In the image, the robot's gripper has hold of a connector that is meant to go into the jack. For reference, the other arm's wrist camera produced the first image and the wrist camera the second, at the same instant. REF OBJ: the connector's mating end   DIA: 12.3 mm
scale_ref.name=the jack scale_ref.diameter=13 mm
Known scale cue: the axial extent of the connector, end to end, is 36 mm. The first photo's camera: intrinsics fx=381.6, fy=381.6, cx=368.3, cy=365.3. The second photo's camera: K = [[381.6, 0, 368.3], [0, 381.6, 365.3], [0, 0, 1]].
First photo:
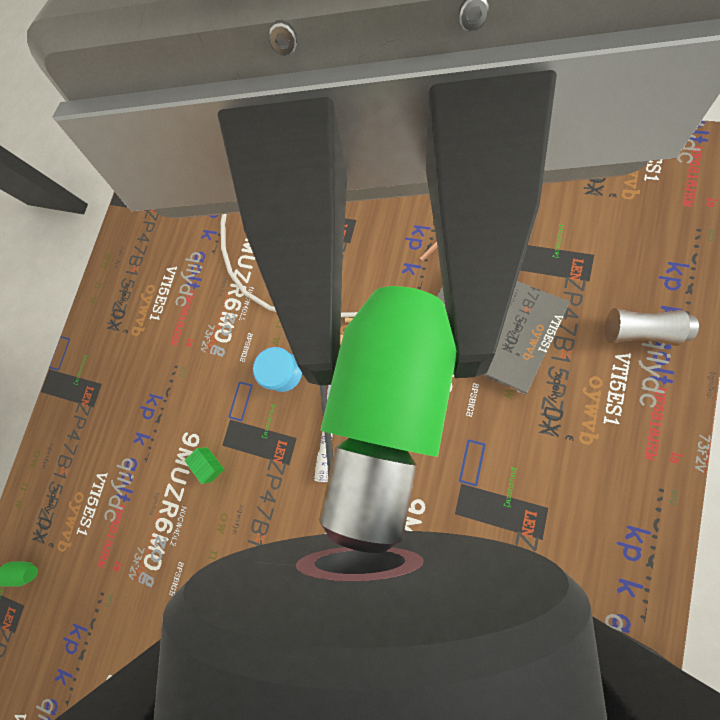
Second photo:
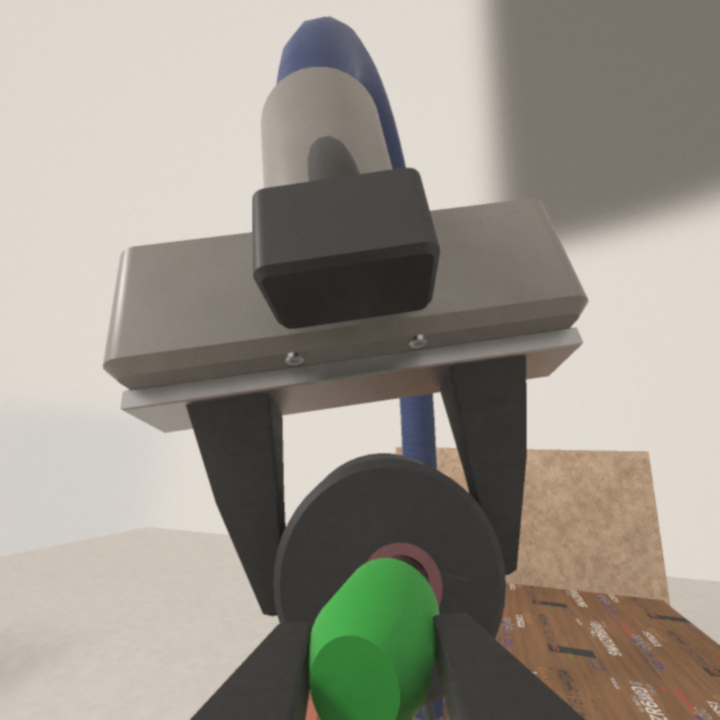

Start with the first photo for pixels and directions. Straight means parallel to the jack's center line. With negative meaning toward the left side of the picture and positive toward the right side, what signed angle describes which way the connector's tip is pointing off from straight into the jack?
-13.8°
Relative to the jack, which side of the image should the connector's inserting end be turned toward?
Right
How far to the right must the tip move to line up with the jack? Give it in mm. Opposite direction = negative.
0.2
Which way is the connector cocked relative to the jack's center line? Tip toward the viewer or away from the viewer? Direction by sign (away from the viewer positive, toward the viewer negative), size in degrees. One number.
3.7
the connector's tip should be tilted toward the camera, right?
yes
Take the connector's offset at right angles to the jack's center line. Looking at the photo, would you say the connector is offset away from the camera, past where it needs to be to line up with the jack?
No
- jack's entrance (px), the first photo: (360, 560)
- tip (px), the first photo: (357, 541)
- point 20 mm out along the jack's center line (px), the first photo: (357, 421)
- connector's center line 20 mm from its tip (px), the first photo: (386, 403)
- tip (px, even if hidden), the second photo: (401, 584)
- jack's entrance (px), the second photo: (400, 586)
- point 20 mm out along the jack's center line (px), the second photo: (410, 633)
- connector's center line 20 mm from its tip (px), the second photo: (382, 627)
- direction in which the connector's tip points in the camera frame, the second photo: [0.24, 0.20, 0.95]
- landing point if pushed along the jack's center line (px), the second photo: (400, 579)
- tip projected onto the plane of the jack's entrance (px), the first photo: (358, 563)
